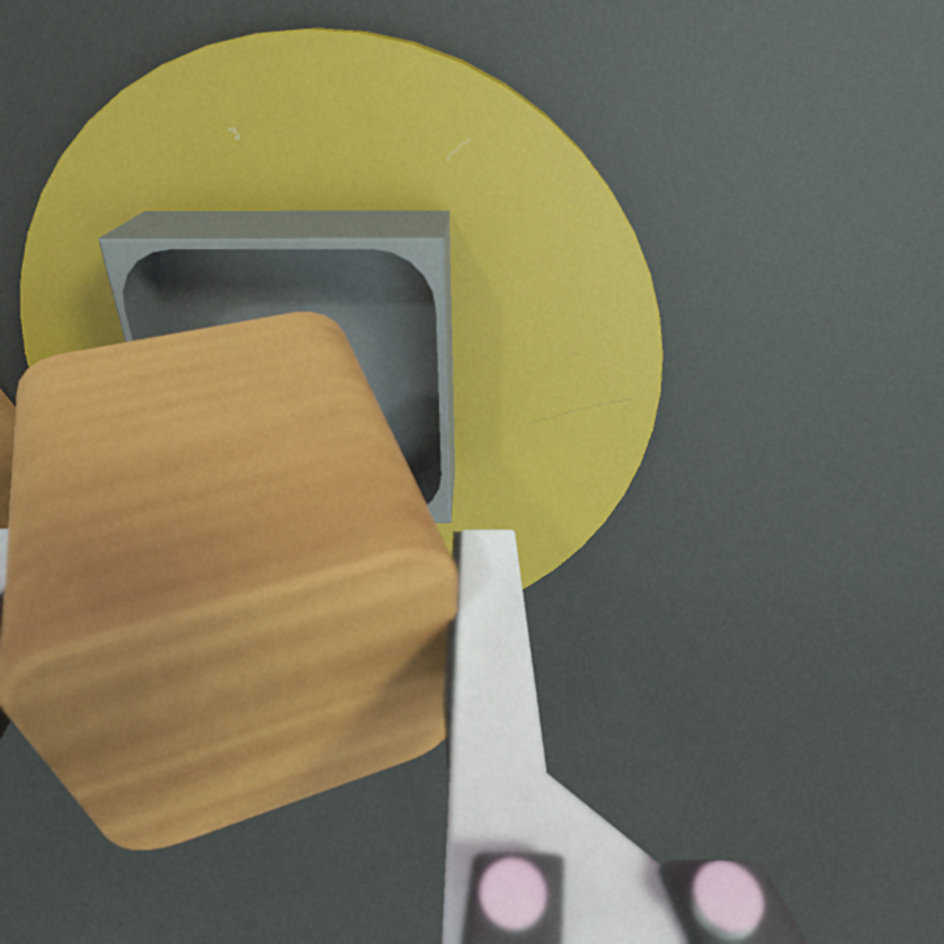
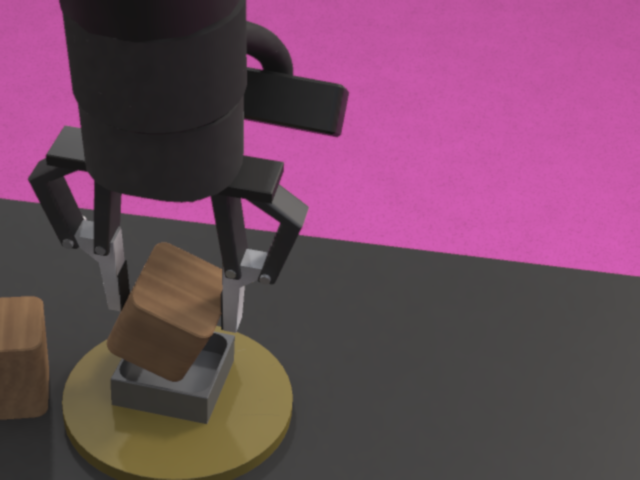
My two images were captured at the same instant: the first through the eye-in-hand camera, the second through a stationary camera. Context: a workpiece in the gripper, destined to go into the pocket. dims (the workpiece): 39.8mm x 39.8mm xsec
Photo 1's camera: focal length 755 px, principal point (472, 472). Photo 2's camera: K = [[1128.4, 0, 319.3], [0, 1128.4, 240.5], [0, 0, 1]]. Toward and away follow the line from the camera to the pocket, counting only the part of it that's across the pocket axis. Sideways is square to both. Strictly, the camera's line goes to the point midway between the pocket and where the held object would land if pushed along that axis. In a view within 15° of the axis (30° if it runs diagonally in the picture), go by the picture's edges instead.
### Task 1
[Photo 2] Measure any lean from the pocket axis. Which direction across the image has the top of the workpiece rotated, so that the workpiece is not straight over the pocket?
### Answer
Right
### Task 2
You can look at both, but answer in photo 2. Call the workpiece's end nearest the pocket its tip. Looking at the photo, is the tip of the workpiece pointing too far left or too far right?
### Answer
It's pointing too far left.
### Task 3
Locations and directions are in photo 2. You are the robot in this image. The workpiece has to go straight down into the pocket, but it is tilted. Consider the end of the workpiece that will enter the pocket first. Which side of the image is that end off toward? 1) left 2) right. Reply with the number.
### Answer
1
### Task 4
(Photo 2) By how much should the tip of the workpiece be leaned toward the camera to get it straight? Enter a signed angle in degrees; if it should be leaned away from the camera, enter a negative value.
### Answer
20°
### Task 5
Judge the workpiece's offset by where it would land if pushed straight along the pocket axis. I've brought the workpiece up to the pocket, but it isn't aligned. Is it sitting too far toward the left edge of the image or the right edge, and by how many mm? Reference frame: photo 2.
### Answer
The left edge, 8.5 mm
